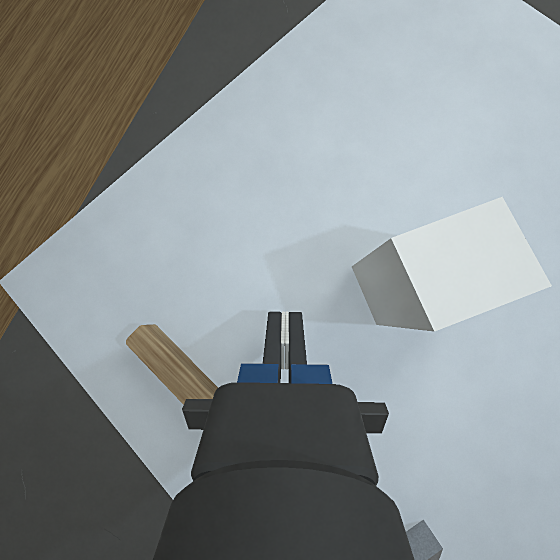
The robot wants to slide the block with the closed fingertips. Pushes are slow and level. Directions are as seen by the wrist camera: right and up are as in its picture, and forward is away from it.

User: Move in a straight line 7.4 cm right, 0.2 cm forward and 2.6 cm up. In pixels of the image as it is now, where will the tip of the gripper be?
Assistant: [385, 287]

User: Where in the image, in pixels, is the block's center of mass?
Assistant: [426, 273]

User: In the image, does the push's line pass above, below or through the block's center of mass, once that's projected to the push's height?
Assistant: Through it

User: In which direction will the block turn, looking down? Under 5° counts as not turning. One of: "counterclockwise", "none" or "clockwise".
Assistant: none
